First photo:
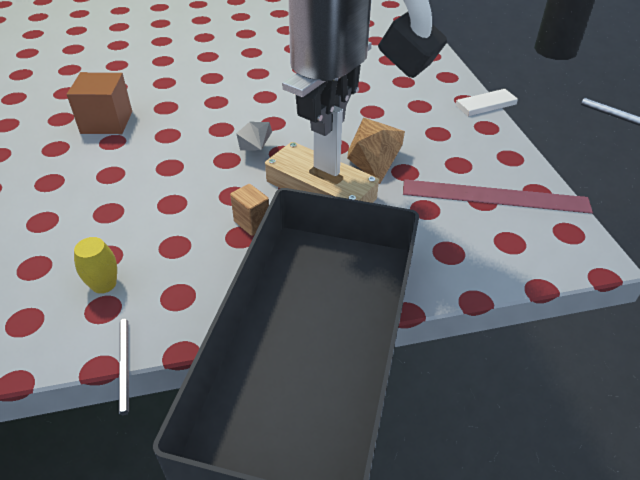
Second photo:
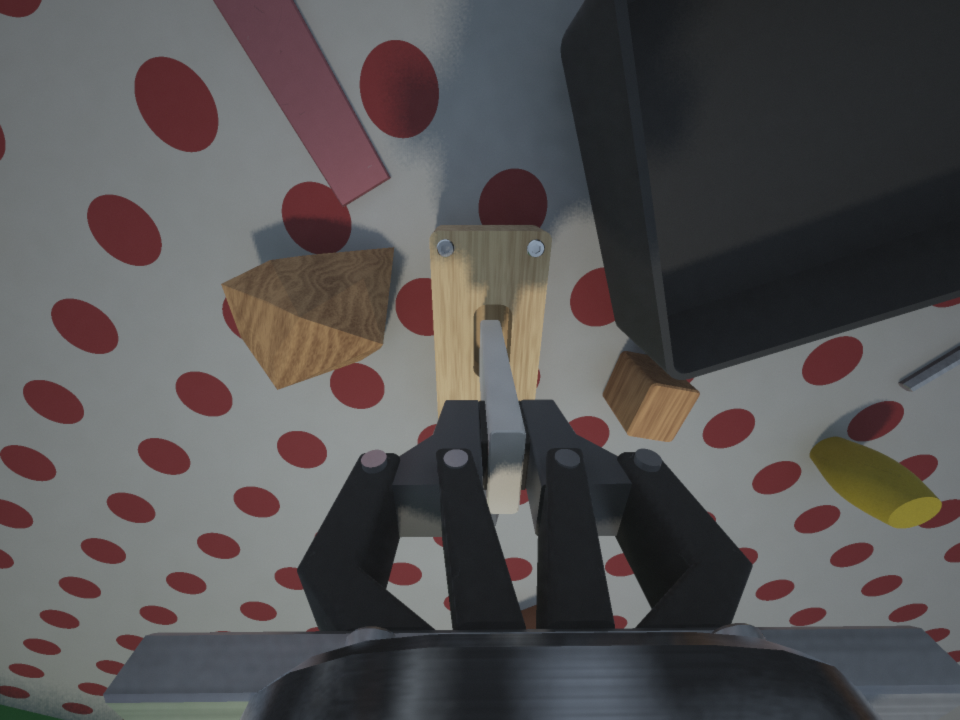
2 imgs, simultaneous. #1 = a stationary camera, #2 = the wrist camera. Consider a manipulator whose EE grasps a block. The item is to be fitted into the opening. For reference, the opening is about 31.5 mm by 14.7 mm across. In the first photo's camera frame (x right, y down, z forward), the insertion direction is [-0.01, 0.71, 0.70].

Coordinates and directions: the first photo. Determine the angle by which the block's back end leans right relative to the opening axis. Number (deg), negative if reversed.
0
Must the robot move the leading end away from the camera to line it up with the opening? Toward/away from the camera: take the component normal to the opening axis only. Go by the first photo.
No
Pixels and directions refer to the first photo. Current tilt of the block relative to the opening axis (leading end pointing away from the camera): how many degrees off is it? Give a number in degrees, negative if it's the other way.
0
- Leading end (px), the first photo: [326, 169]
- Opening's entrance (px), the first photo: [326, 174]
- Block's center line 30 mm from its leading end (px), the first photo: [327, 140]
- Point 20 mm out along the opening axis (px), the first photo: [326, 155]
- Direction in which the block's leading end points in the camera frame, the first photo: [-0.01, 0.71, 0.70]
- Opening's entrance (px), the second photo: [492, 343]
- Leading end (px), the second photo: [489, 349]
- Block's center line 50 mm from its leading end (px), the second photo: [500, 436]
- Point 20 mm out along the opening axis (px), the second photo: [496, 367]
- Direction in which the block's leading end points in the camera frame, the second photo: [0.00, -0.45, 0.89]
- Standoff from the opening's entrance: 4.4 mm
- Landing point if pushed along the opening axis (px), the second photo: [488, 344]
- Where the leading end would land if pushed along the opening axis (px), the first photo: [326, 173]
